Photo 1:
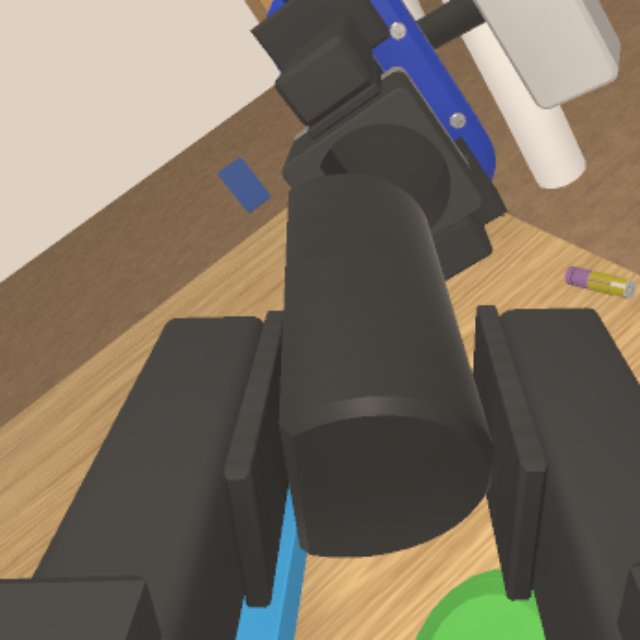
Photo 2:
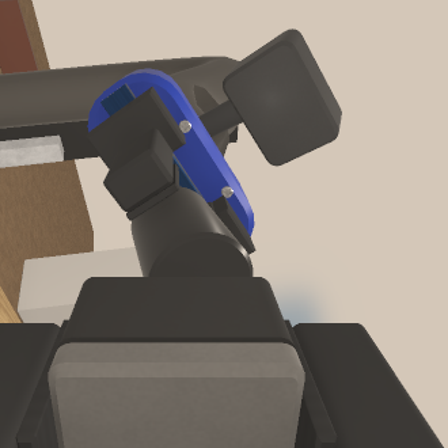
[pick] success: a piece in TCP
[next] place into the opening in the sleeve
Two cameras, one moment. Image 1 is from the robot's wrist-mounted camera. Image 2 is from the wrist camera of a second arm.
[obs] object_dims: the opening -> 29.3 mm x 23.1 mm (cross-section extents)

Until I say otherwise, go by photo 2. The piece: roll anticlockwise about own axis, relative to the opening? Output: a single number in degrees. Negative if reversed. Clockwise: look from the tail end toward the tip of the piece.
-34
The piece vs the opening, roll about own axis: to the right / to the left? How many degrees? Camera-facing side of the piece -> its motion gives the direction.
Left, 34 degrees
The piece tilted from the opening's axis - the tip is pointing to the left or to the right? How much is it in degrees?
Right, 11 degrees
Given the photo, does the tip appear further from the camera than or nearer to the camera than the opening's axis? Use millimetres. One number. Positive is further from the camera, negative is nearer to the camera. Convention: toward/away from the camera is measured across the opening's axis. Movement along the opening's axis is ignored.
4.2
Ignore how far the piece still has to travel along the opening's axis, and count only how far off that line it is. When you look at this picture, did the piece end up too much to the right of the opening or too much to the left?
right
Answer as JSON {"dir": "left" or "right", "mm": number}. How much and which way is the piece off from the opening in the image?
{"dir": "right", "mm": 6.5}
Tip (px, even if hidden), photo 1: (344, 243)
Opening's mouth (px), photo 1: (383, 188)
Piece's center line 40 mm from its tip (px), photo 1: (364, 462)
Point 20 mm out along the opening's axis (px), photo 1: (385, 229)
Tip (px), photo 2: (202, 284)
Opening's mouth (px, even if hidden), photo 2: (176, 352)
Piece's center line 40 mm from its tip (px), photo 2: (173, 228)
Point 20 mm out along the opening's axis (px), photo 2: (176, 296)
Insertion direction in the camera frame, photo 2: [0.00, 0.42, -0.91]
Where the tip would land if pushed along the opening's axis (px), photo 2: (211, 368)
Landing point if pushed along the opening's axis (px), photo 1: (351, 174)
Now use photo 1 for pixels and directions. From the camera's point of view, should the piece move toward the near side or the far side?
Toward the far side.
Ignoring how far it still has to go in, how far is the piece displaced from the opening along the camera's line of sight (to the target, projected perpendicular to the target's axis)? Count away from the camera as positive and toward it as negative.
-3.1 mm
